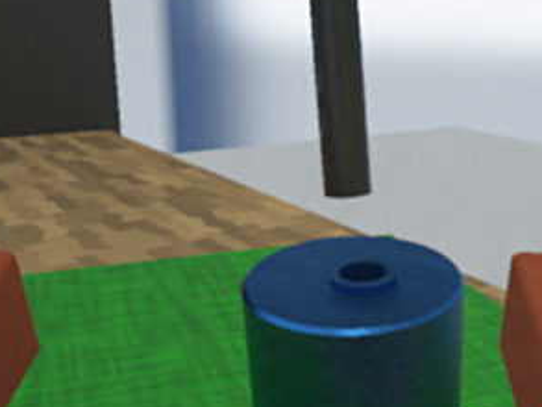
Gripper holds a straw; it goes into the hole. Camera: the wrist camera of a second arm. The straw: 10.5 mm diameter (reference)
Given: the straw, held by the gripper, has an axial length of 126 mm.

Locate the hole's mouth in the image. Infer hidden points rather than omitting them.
(363, 271)
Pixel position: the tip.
(347, 193)
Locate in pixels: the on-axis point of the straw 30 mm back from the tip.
(337, 51)
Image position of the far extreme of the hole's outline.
(362, 261)
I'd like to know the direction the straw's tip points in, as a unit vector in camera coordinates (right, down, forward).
[0.06, 0.97, 0.24]
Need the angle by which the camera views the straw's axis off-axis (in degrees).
80°
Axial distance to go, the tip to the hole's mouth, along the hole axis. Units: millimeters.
18.7 mm
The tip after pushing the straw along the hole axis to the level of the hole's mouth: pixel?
(350, 271)
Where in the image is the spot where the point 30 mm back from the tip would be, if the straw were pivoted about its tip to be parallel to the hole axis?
(343, 53)
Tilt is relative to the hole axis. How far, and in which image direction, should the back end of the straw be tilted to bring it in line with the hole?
2° to the right
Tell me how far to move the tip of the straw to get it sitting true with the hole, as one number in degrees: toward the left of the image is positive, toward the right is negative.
2°
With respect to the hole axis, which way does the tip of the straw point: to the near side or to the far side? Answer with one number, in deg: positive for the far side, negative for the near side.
-9
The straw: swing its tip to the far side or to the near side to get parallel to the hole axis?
Far side
